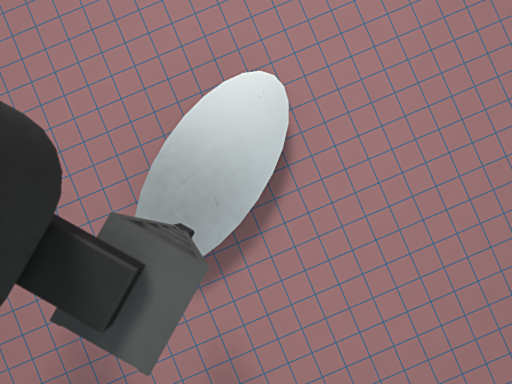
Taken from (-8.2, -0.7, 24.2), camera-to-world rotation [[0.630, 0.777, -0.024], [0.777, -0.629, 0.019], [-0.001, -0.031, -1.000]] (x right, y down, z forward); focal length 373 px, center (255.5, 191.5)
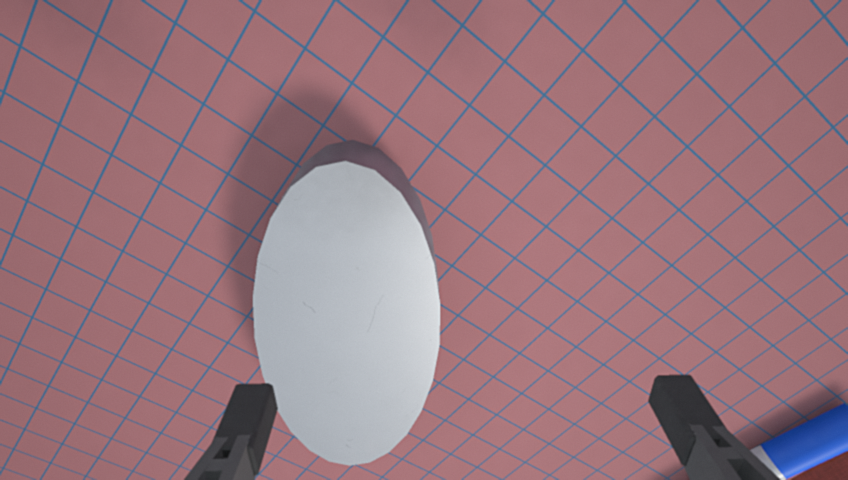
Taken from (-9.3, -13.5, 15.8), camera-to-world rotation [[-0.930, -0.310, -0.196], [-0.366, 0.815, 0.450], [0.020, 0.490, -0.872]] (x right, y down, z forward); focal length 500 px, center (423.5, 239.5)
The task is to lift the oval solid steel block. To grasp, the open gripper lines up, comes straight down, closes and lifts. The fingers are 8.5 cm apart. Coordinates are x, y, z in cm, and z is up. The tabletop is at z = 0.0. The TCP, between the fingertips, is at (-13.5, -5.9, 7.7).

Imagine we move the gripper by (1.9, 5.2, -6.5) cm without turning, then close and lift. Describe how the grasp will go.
It's held firmly, and lifts cleanly.

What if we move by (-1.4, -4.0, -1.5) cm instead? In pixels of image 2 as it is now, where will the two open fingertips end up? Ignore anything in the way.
(398, 240) and (777, 234)

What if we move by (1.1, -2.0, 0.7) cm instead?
(233, 341) and (676, 332)

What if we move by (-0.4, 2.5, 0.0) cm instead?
(267, 468) and (605, 460)

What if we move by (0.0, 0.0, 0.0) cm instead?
(274, 395) and (648, 387)

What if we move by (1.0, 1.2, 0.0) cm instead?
(222, 420) and (585, 412)

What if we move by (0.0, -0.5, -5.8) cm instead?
(322, 250) and (584, 245)

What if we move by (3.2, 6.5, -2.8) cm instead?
(150, 441) and (416, 435)
